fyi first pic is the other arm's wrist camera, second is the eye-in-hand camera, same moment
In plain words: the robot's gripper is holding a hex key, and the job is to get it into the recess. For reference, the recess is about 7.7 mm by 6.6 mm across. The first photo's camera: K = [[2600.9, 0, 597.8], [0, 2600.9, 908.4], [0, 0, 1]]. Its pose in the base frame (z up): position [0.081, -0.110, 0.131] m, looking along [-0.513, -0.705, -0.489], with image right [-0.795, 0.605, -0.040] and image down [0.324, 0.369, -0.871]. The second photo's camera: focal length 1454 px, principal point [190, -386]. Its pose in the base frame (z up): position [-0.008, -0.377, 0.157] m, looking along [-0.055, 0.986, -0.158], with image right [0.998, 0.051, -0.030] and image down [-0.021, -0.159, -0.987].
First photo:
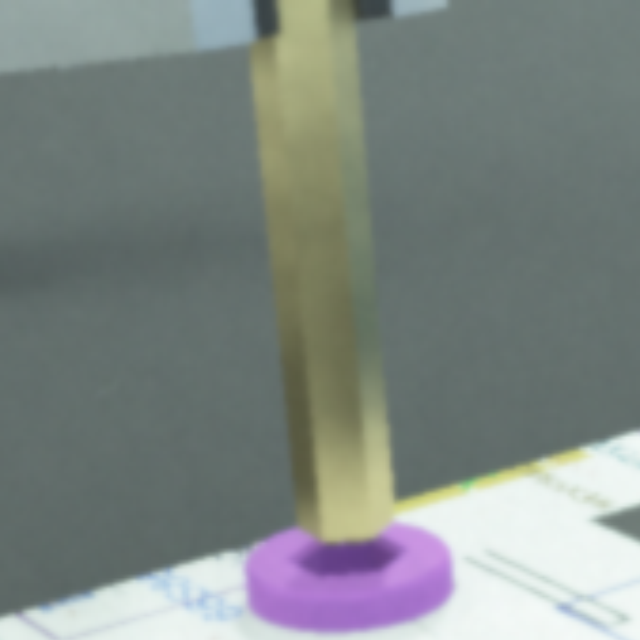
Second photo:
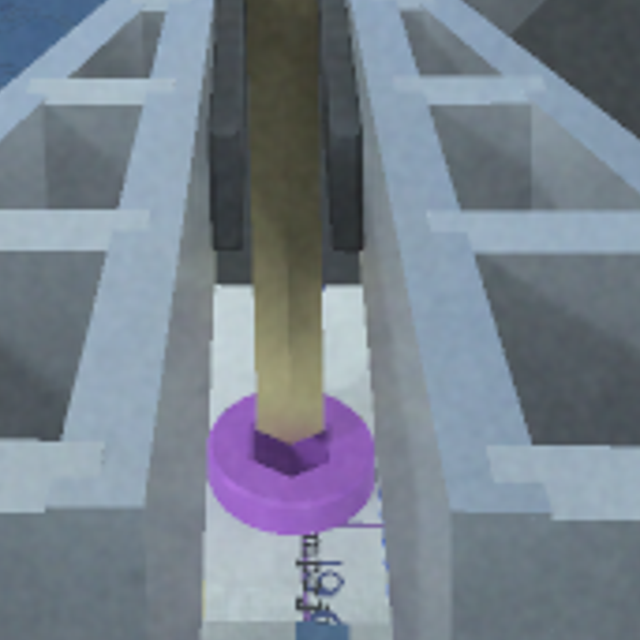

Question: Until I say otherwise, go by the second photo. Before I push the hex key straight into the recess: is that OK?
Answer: Yes. It's lined up and straight, so slide it straight in.
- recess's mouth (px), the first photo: [347, 554]
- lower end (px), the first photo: [346, 530]
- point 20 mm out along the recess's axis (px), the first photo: [321, 275]
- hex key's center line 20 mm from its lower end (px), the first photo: [321, 248]
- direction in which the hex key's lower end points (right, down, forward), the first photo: [0.04, 0.87, 0.49]
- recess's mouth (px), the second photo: [290, 441]
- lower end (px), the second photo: [290, 420]
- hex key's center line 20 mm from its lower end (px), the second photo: [286, 213]
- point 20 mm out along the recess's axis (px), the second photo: [286, 235]
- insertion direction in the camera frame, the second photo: [0.03, 0.99, 0.16]
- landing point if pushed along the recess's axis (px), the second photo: [290, 439]
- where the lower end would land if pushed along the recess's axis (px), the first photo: [349, 555]
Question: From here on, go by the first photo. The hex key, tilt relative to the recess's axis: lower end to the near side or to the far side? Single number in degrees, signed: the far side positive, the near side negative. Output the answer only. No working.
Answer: 0
